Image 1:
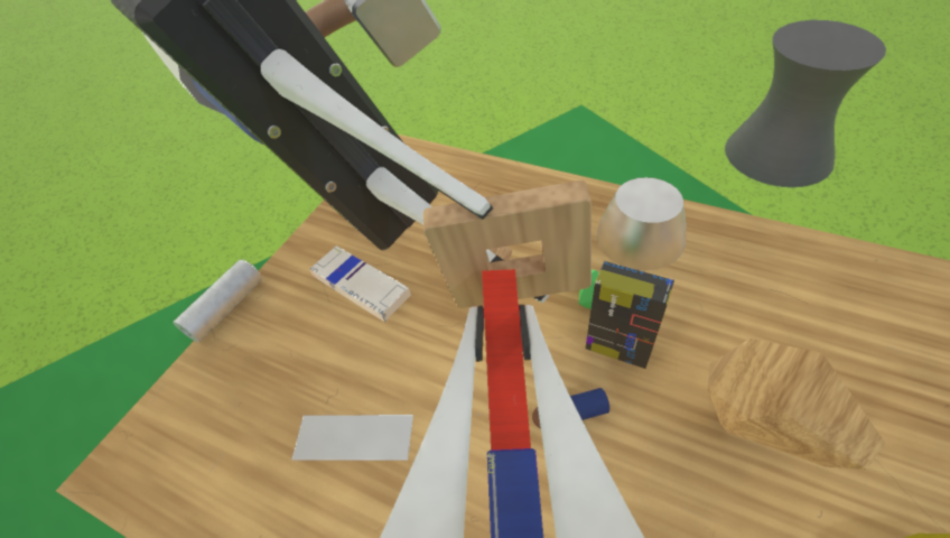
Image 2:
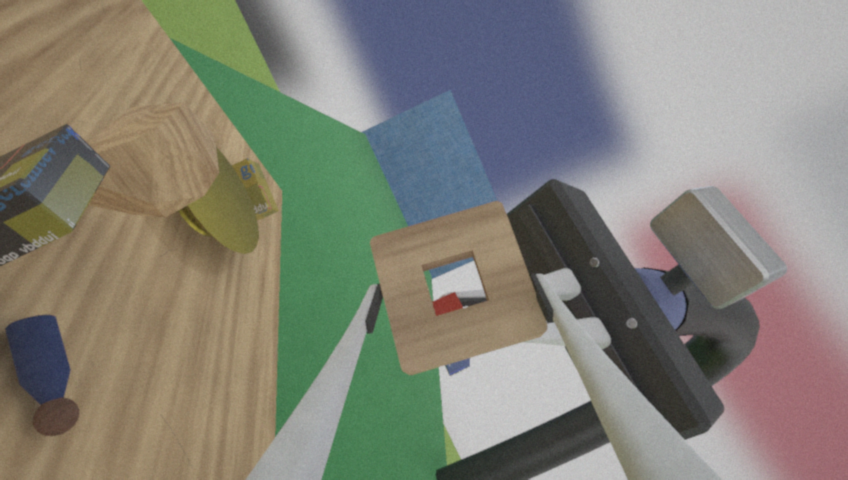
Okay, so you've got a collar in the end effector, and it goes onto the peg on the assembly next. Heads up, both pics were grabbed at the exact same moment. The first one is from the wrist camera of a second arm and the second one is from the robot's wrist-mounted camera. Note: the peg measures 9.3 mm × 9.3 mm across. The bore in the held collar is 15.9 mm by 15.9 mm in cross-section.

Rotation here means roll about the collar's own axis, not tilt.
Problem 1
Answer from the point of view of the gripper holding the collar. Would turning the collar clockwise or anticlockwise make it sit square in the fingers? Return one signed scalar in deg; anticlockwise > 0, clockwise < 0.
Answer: -13

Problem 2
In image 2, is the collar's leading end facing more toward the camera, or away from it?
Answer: Away

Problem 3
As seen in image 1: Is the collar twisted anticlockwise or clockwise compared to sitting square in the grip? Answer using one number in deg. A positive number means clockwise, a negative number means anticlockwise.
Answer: 13

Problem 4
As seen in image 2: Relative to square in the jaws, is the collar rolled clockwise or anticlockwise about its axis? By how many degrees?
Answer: Anticlockwise, 13 degrees

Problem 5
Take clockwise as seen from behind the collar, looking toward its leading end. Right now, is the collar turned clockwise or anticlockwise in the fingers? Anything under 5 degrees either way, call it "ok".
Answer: Anticlockwise
